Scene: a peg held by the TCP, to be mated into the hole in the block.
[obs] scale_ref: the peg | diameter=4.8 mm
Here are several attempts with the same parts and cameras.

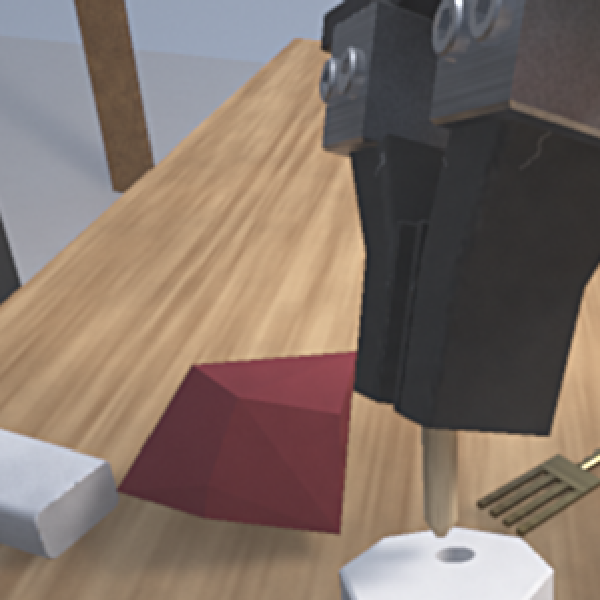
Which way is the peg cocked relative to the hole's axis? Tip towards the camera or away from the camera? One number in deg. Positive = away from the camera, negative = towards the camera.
2
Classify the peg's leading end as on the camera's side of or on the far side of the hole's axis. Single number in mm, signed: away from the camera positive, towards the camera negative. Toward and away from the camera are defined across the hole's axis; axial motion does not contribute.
0.7
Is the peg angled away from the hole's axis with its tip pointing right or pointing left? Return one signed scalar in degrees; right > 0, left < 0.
-1
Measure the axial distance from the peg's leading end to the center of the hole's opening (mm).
2.7 mm

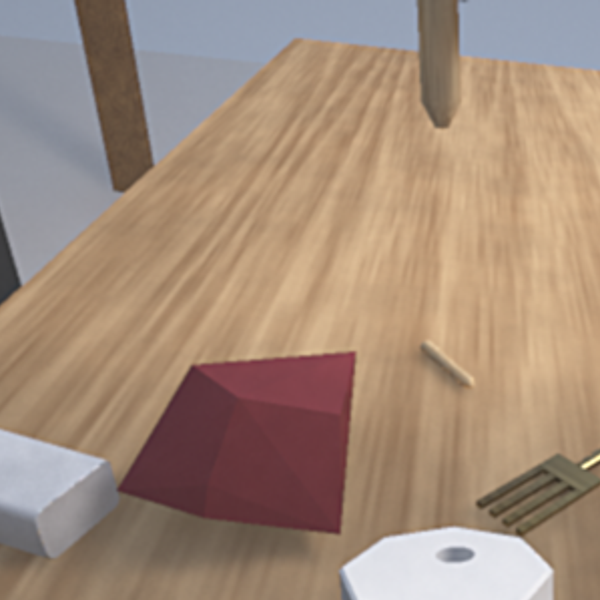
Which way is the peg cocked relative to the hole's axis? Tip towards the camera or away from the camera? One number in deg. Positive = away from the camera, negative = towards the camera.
0
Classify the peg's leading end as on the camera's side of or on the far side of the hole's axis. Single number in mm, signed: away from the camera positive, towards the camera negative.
0.0
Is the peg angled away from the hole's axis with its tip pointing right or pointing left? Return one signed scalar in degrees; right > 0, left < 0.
0
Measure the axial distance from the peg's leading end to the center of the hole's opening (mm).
55.9 mm

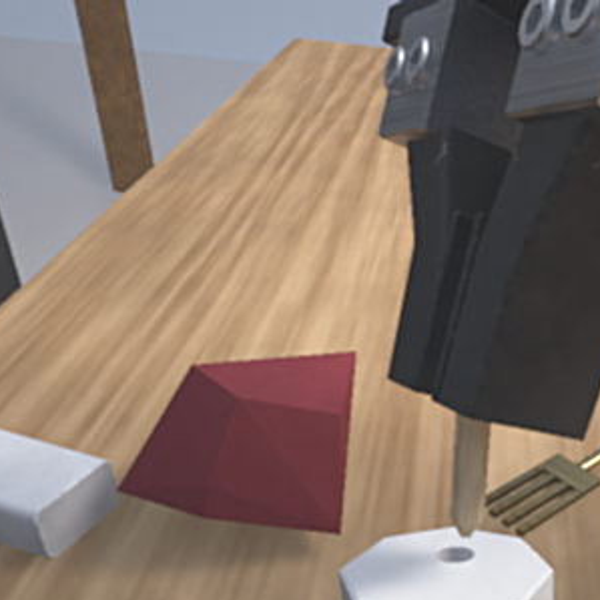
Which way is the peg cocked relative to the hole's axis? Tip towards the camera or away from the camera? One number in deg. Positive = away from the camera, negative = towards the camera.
-2
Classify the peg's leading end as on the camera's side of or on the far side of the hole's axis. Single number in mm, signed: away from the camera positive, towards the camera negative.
-1.7
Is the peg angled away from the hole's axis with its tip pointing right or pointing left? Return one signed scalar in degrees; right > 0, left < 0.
-5
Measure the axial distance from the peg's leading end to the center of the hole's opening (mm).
3.6 mm

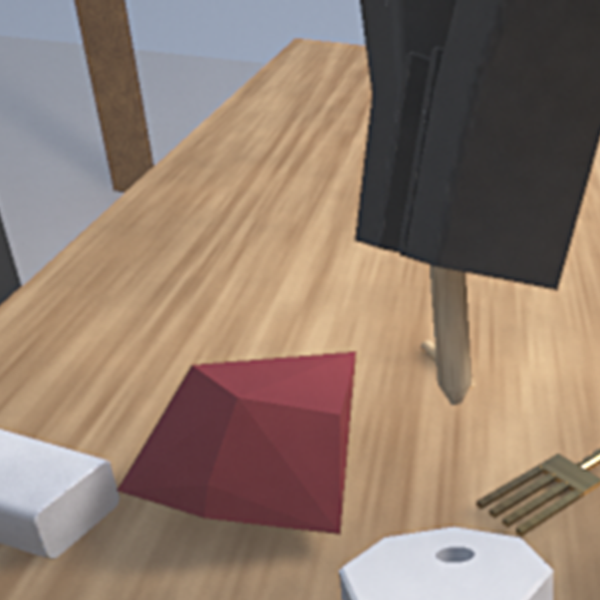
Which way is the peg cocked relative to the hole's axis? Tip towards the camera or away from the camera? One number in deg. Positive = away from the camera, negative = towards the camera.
-3
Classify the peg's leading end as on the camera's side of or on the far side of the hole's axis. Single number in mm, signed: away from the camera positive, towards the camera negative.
1.9
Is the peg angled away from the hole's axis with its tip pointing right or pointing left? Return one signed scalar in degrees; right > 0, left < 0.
2
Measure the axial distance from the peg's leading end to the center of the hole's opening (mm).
21.6 mm

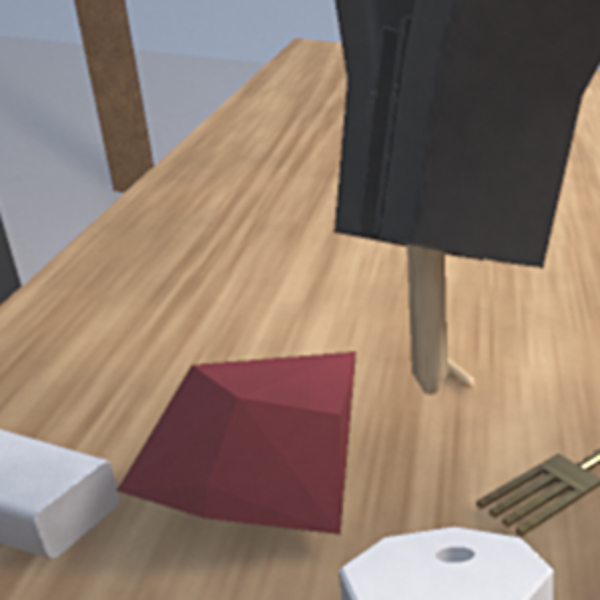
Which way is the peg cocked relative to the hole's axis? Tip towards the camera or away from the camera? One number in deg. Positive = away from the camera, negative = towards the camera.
0
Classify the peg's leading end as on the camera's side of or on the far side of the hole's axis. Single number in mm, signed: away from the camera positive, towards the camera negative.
-1.0
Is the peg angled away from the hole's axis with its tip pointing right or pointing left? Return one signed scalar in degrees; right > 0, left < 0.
-1
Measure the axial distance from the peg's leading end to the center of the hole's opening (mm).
23.8 mm
